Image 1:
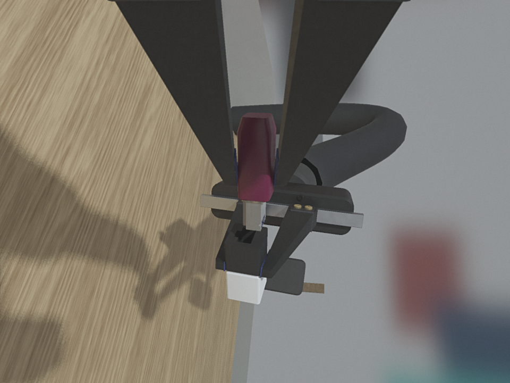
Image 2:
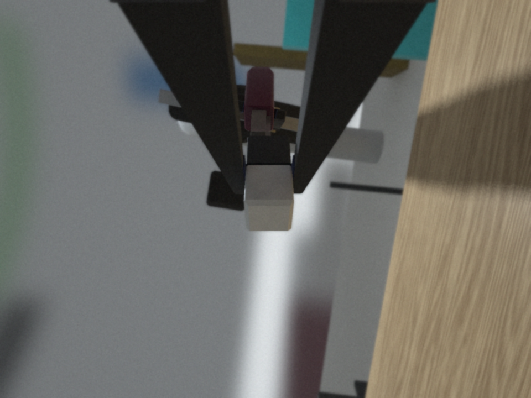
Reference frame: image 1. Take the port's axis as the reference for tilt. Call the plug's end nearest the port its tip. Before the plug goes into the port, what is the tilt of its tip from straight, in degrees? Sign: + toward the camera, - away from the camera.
+4.8°
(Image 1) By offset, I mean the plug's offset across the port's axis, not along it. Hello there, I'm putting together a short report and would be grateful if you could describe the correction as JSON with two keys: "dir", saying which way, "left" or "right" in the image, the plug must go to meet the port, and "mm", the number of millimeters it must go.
{"dir": "left", "mm": 4}
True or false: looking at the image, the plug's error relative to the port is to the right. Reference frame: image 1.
True
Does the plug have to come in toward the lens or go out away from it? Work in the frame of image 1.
out
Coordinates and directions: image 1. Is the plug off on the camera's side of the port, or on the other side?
the camera's side
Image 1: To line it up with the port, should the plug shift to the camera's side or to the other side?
the other side
